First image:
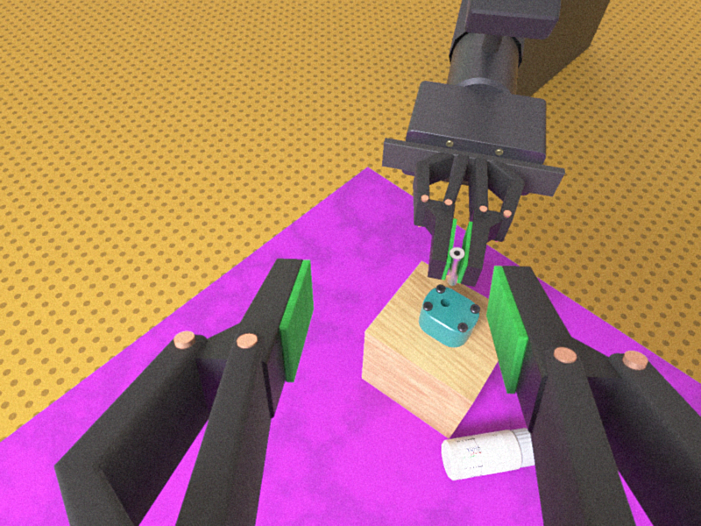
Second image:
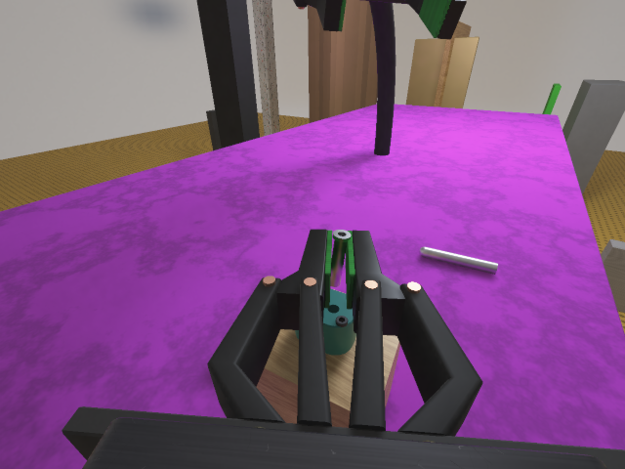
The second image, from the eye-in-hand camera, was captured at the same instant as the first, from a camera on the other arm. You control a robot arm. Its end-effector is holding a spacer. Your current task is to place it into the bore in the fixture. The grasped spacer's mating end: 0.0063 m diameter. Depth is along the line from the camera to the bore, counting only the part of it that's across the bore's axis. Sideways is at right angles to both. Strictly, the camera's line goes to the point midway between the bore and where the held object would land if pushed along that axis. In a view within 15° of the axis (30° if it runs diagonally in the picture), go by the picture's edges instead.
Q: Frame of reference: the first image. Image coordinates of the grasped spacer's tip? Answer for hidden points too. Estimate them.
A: x=452, y=281

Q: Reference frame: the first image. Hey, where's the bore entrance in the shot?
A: x=445, y=302

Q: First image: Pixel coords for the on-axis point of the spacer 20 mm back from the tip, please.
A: x=455, y=263

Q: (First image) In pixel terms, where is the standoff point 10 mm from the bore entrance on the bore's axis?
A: x=448, y=294

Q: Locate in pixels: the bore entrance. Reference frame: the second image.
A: x=333, y=308

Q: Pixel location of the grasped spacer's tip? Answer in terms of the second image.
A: x=334, y=283

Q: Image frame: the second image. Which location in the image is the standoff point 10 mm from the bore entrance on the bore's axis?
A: x=334, y=295

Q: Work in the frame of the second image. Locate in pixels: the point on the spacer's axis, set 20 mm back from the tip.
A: x=339, y=251

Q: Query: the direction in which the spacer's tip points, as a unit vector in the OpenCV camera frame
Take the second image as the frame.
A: [-0.08, 0.86, 0.51]

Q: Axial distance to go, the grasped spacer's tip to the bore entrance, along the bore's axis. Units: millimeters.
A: 21.7 mm

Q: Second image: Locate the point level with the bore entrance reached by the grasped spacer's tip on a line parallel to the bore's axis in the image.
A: x=333, y=312

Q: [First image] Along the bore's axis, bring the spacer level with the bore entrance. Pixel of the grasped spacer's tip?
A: x=446, y=299

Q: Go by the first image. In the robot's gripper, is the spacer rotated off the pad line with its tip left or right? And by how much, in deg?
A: 5° right

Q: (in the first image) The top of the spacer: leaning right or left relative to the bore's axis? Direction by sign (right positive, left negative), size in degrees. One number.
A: -5

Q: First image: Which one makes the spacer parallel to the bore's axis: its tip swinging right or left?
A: Left

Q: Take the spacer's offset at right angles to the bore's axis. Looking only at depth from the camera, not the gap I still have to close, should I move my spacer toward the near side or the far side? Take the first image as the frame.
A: Toward the near side.

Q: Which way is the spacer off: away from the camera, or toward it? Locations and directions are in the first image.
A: away

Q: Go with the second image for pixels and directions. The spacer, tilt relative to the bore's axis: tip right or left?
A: Left

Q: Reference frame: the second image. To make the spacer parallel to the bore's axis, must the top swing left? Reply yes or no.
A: Yes
